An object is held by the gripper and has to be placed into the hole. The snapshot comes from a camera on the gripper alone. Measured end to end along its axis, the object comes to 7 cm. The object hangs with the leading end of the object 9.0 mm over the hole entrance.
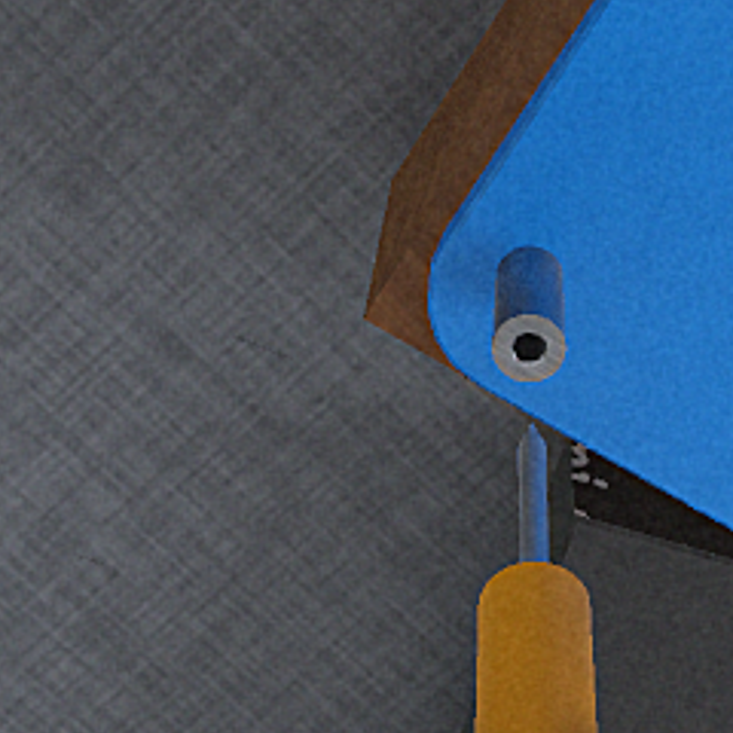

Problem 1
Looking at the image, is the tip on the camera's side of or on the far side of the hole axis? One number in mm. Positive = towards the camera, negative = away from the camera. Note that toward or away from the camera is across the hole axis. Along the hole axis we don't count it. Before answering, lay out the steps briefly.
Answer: Tip at [531, 425], hole at [528, 348]
Gap along the axis ≈ 9.0 mm
Pushed straight in, it lands at [532, 380]
Its miss has a component of 31.4 px away from the camera
Scale that way ≈ 10.67 px/mm
Offset = 31.4 / 10.67 = 2.9 mm
Answer: -2.9
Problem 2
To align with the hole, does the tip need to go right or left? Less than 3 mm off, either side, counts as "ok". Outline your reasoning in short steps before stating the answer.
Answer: Tip at [531, 425], hole at [528, 348]
Gap along the axis ≈ 9.0 mm
Pushed straight in, it lands at [532, 380]
Its miss has a component of 3.6 px right
Scale that way ≈ 11.65 px/mm
Offset = 3.6 / 11.65 = 0.3 mm
Answer: ok
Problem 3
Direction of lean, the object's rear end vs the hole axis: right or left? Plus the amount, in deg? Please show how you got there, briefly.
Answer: Tip at [531, 425]
30 mm back along its center line: [535, 657]
If it were straight, that would be at [530, 613]
The difference has a component of 5.1 px right
At about 14.5 px/mm, that's 5.1 / 14.5 = 0.4 mm
Its rear end leans asin(0.4 / 30) = 1° that way, so its tip points left
Answer: 1° right
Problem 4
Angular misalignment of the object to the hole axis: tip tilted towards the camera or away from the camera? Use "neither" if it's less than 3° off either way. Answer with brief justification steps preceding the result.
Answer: Tip at [531, 425]
30 mm back along its center line: [535, 657]
If it were straight, that would be at [530, 613]
The difference has a component of 45.5 px away from the camera
At about 12.62 px/mm, that's 45.5 / 12.62 = 3.6 mm
Its rear end leans asin(3.6 / 30) = 7° that way, so its tip points towards the camera
Answer: Towards
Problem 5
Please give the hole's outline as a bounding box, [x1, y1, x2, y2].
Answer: [513, 334, 544, 363]
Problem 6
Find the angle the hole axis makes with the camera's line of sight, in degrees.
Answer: 23
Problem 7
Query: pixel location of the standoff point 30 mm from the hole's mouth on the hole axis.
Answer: [527, 513]
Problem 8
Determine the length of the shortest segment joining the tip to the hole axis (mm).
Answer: 3.0
